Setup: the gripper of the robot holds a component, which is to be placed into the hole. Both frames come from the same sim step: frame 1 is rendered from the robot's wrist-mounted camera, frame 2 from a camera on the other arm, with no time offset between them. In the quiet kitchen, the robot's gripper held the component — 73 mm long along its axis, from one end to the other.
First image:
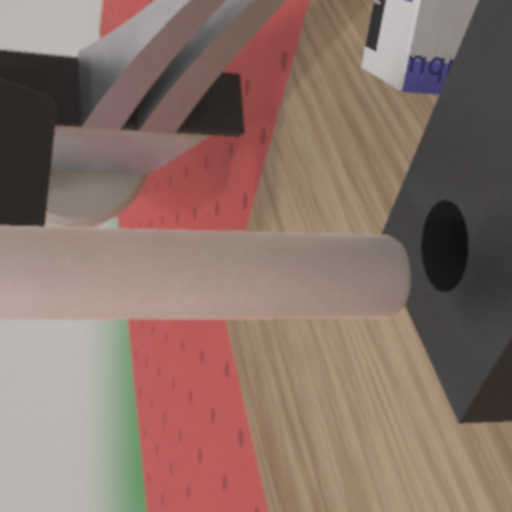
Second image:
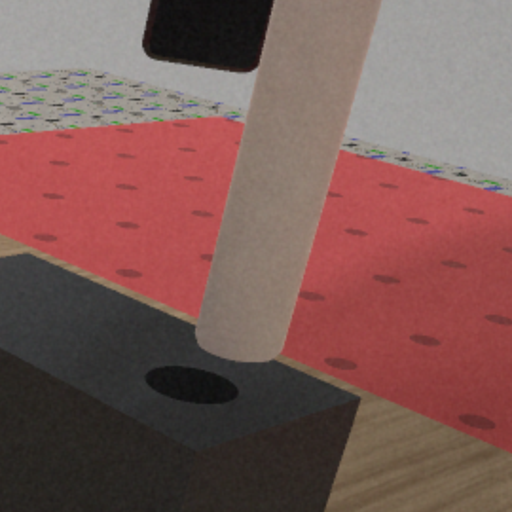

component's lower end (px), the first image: (392,276)
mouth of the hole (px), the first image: (443,245)
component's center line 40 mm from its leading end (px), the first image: (75,273)
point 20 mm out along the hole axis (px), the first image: (296,242)
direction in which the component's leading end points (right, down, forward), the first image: [0.97, 0.03, 0.25]
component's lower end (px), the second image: (236,347)
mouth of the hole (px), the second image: (191,384)
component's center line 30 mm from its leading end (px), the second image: (304,87)
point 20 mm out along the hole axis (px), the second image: (228,228)
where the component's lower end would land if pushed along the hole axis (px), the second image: (224,394)
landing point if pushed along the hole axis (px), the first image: (437,277)
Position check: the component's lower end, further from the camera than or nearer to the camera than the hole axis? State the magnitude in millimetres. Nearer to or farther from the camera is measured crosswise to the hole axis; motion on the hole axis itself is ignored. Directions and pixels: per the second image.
nearer, 1.0 mm
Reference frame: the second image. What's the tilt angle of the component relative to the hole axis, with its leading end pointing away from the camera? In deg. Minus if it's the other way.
0
